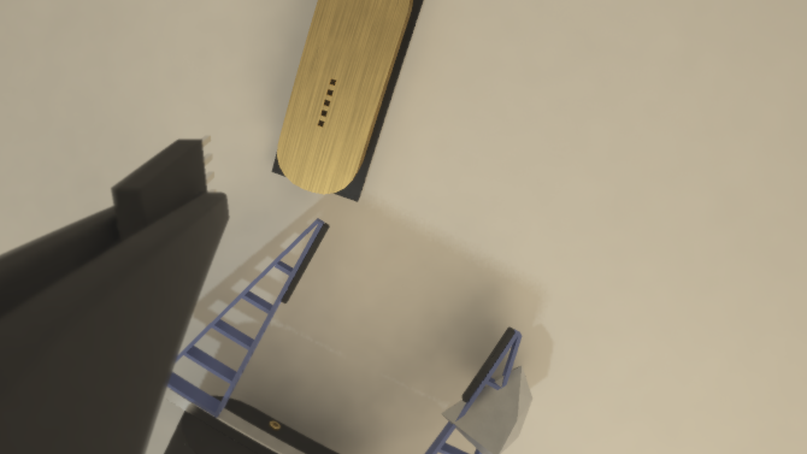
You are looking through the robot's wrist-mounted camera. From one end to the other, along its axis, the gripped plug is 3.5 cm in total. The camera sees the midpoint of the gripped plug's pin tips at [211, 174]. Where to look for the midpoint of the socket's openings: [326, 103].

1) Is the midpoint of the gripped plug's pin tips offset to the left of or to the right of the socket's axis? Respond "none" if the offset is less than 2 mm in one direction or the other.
left

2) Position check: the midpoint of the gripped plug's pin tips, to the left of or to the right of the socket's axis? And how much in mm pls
3.2 mm left

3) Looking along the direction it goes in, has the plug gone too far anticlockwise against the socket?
Yes

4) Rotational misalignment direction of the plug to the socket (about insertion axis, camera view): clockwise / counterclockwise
counterclockwise

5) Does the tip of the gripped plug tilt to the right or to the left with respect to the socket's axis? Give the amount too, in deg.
7 deg left

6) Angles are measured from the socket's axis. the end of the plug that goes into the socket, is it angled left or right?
left

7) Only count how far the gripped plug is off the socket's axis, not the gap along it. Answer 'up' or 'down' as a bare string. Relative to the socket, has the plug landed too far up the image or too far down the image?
up

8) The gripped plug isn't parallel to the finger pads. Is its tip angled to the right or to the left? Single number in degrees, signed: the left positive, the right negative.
0

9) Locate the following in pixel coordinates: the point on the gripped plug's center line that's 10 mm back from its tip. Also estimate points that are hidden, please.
[194, 192]

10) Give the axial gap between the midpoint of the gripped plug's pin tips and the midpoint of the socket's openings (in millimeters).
79.2

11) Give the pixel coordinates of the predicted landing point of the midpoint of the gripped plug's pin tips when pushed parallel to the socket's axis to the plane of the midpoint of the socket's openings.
[316, 101]

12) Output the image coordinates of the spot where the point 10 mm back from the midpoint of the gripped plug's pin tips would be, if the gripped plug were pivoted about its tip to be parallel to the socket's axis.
[188, 191]
